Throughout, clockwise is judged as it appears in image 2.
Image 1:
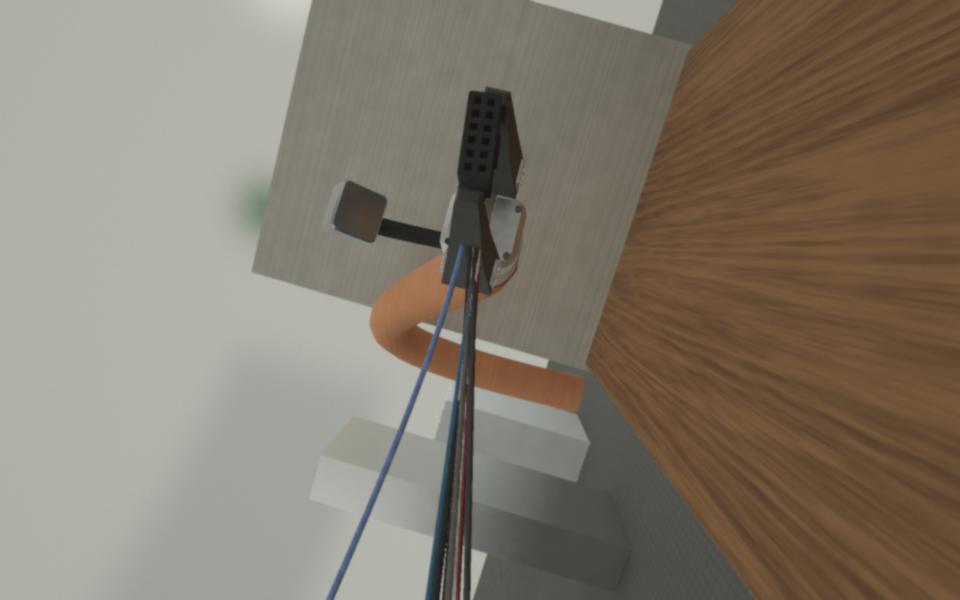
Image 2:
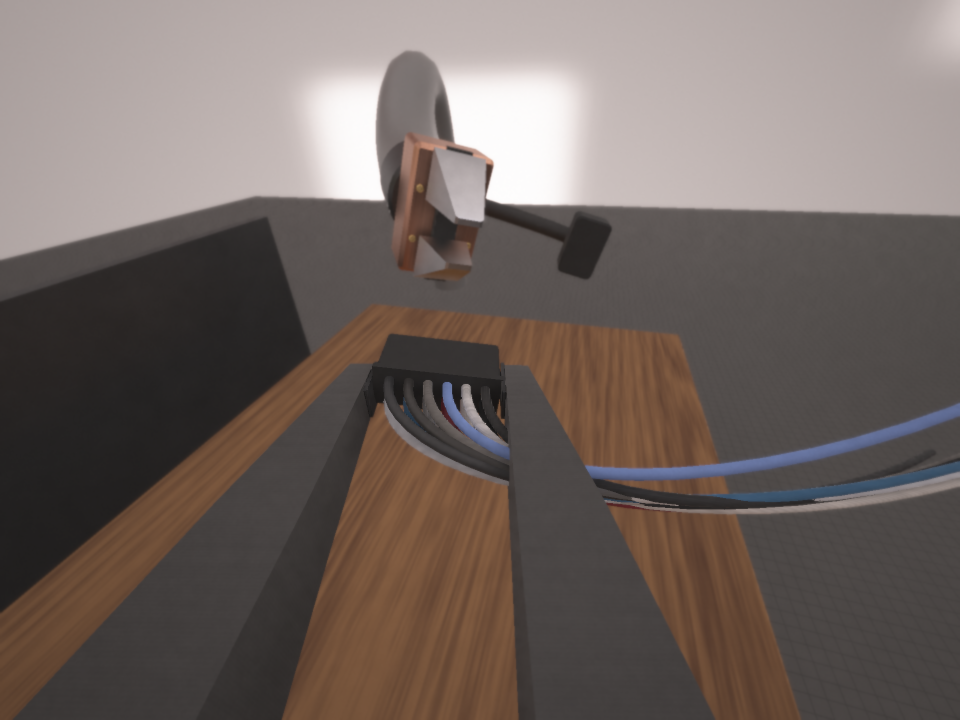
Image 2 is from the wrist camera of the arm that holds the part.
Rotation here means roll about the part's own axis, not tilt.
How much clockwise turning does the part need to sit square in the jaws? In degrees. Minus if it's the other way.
-7
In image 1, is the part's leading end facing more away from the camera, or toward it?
Toward
